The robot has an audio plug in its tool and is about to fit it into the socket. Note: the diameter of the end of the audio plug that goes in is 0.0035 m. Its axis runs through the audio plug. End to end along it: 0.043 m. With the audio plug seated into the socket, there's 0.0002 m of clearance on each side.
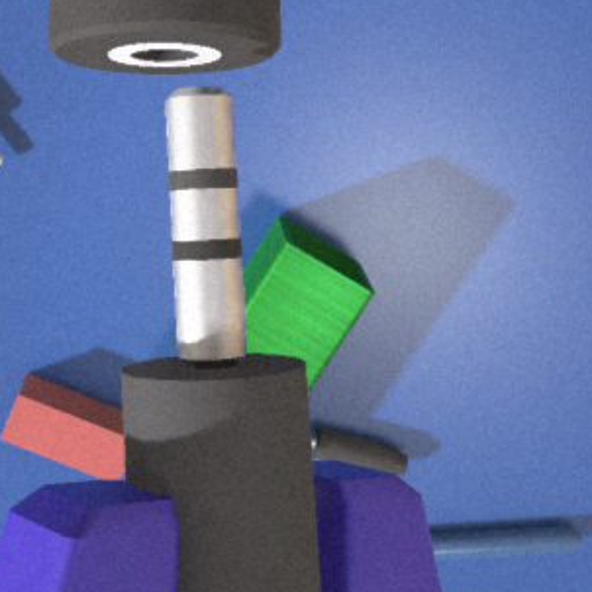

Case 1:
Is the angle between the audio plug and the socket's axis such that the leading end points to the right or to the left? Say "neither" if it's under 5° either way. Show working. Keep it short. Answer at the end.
Leading end at [198, 89]
20 mm back along its center line: [219, 489]
If it were straight, that would be at [200, 493]
The difference has a component of 19.4 px to the right
At about 20.37 px/mm, that's 19.4 / 20.37 = 1.0 mm
Its rear end leans asin(1.0 / 20) = 3° that way, so its leading end points to the left
=> neither
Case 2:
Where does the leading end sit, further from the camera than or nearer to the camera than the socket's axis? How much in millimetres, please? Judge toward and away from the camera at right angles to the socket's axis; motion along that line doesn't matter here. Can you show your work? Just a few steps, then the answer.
Leading end at [198, 89], socket at [164, 54]
Gap along the axis ≈ 2.3 mm
Pushed straight in, it lands at [198, 46]
Its miss has a component of 8.8 px nearer to the camera
Scale that way ≈ 3.81 px/mm
Offset = 8.8 / 3.81 = 2.3 mm
=> nearer, 2.3 mm
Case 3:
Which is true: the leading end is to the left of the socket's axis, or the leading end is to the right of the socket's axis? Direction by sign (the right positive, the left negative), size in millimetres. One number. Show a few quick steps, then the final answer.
Leading end at [198, 89], socket at [164, 54]
Gap along the axis ≈ 2.3 mm
Pushed straight in, it lands at [198, 46]
Its miss has a component of 33.7 px to the right
Scale that way ≈ 18.73 px/mm
Offset = 33.7 / 18.73 = 1.8 mm
=> 1.8
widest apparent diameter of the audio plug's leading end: 47 px
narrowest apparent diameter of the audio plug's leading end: 6 px
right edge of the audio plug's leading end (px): [222, 88]
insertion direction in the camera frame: [0.00, -0.99, 0.15]
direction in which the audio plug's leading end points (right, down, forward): [-0.05, -0.99, 0.12]
